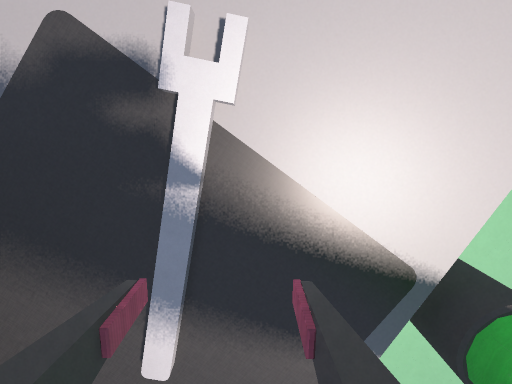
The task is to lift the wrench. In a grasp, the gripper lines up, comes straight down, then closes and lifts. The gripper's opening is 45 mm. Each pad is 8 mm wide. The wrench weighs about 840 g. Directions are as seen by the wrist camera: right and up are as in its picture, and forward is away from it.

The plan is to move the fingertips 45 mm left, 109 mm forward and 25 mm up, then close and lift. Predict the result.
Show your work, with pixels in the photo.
Open fingertips: (143, 199) and (207, 200)
Their height above the table: 21 mm
Way in: clear.
Between the pads: nothing. They close 7 mm short of it.
Answer: The fingers miss it, and close on air.
